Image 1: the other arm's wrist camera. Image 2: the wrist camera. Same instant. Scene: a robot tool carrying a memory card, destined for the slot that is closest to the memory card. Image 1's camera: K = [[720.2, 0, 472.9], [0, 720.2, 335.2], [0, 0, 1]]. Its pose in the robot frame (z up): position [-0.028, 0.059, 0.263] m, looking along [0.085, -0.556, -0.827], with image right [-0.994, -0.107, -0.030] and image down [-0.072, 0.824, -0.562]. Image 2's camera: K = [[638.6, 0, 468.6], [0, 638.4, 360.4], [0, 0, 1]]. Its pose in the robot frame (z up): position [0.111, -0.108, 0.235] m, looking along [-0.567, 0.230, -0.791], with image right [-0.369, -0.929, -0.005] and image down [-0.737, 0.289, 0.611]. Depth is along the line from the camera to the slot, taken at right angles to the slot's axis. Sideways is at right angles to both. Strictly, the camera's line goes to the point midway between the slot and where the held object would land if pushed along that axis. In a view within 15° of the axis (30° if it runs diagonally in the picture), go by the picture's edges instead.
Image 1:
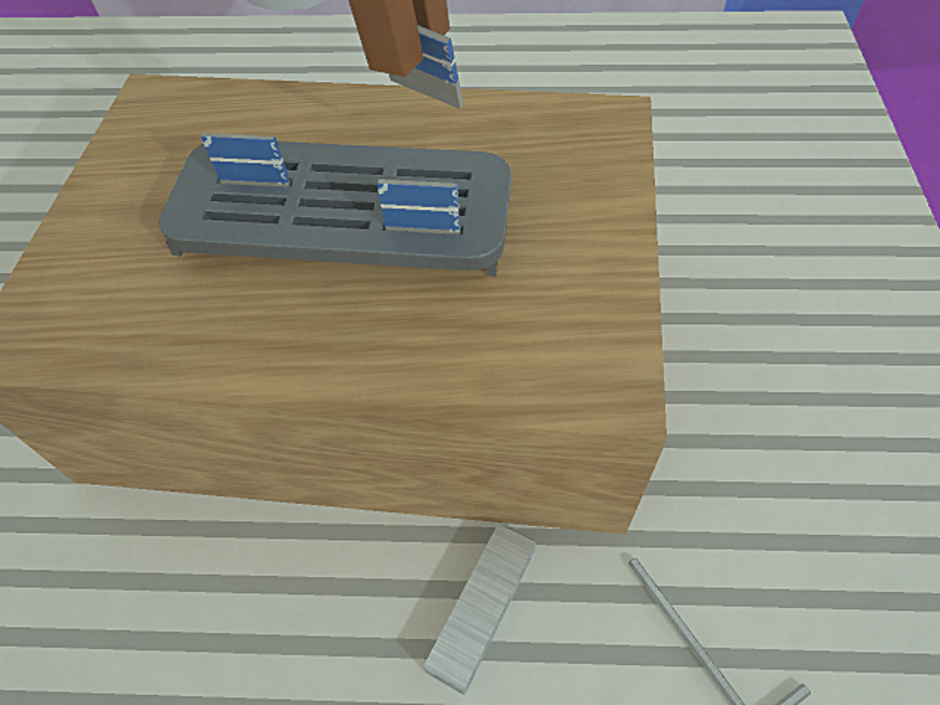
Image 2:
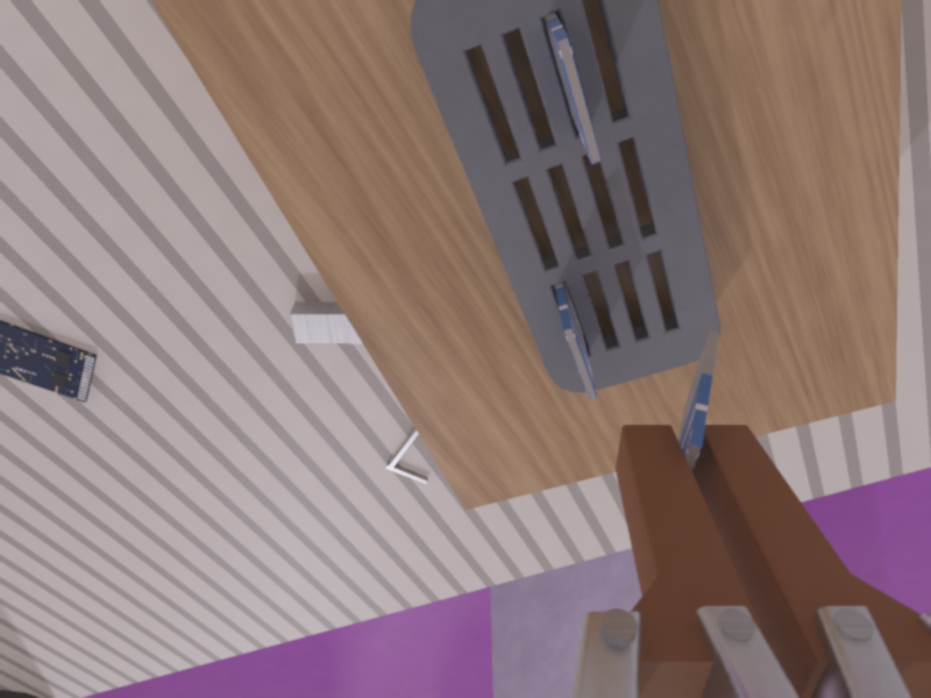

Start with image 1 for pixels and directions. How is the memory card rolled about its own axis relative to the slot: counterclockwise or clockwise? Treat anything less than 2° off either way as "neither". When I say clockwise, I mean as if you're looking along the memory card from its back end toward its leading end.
clockwise
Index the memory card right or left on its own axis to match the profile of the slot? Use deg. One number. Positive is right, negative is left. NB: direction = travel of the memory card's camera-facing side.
22
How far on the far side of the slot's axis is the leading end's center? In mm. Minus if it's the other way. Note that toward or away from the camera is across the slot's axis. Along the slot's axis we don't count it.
0.4
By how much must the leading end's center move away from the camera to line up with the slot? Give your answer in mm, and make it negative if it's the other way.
-0.4
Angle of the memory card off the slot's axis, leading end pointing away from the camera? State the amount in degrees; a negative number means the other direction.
21
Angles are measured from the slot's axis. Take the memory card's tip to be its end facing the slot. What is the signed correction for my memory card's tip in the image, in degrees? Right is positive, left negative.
-6°
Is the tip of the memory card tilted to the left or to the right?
The tip is tilted to the right.
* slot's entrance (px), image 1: (433, 173)
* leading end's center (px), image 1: (426, 92)
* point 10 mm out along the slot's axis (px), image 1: (431, 150)
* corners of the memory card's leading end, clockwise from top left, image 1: (393, 75), (463, 103), (460, 109), (390, 81)
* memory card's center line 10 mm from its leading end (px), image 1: (421, 73)
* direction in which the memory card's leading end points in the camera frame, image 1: [0.09, 0.22, 0.97]
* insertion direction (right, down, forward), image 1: [0.03, 0.56, 0.83]
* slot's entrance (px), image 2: (664, 293)
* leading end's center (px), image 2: (700, 371)
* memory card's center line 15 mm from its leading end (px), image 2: (692, 419)
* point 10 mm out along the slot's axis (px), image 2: (673, 314)
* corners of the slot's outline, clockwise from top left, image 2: (647, 255), (661, 250), (679, 328), (666, 332)
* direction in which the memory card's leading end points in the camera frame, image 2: [0.36, -0.66, 0.66]
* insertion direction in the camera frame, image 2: [0.01, -0.61, 0.79]
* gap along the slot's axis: 32.4 mm
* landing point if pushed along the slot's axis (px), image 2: (666, 294)
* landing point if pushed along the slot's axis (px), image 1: (434, 172)
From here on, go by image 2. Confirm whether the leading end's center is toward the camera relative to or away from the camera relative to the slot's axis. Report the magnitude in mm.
0.4 mm away
